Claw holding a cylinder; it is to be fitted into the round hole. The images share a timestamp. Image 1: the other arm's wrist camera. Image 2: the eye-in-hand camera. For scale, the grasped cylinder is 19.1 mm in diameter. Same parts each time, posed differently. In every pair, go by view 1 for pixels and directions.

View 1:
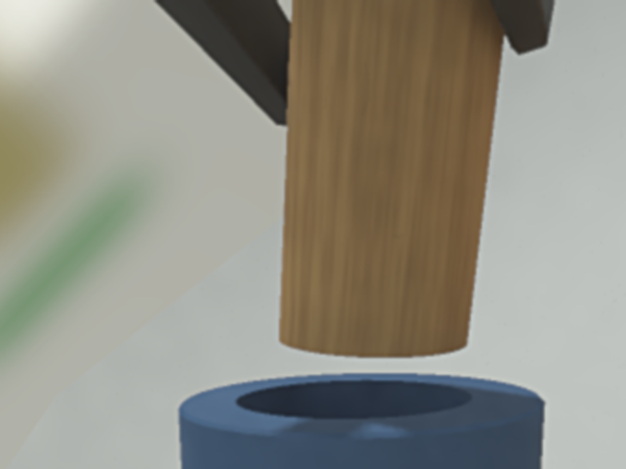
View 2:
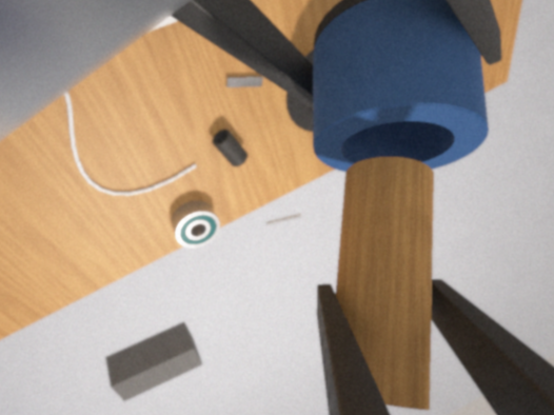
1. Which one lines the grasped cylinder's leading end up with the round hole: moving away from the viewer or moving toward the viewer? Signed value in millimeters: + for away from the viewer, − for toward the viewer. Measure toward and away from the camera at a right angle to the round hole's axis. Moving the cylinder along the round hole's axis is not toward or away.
-2.4

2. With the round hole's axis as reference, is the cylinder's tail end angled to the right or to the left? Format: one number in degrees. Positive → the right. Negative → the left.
4

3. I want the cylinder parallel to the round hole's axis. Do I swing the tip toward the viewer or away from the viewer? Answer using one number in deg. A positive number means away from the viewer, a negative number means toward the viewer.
-5

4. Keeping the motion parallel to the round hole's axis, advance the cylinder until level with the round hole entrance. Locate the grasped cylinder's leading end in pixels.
(369, 392)

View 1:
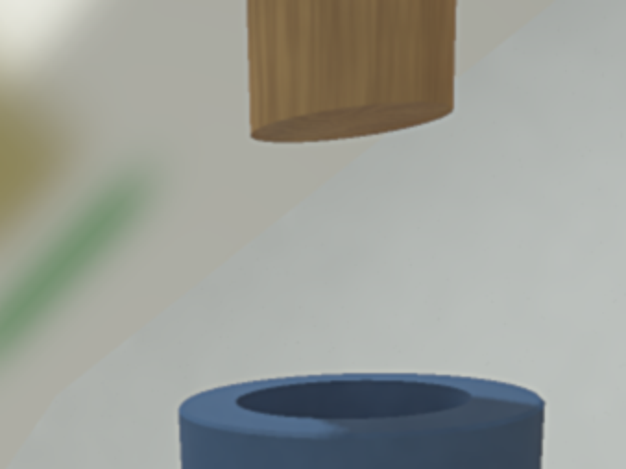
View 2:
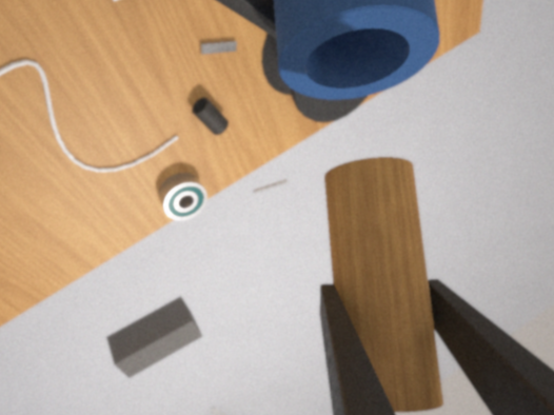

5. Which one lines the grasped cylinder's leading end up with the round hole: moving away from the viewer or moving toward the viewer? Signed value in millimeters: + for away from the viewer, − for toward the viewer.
0.0

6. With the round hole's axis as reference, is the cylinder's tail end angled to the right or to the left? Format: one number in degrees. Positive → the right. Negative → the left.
0

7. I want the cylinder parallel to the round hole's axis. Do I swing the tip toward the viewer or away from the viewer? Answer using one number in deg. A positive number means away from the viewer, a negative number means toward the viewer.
0

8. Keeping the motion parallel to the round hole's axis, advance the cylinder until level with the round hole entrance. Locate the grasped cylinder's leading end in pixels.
(348, 397)

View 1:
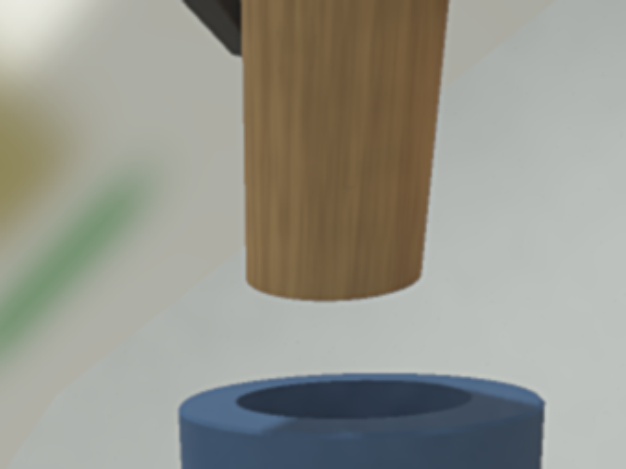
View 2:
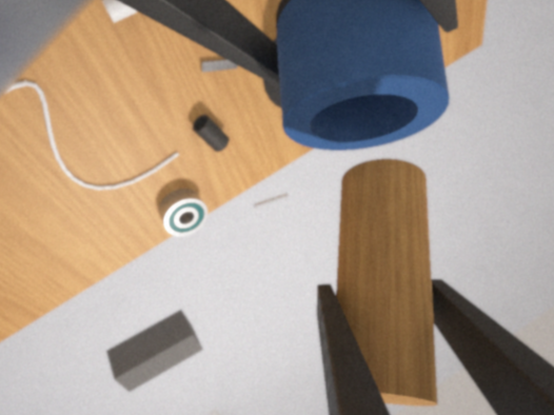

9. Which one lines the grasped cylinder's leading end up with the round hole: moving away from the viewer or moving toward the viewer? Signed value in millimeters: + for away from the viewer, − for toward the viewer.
-7.6

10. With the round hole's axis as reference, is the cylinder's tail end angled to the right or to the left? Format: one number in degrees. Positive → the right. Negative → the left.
3

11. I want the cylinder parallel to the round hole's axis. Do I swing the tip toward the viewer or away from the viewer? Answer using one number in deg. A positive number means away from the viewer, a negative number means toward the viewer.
-16

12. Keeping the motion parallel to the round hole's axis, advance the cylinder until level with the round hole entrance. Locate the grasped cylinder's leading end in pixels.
(331, 386)
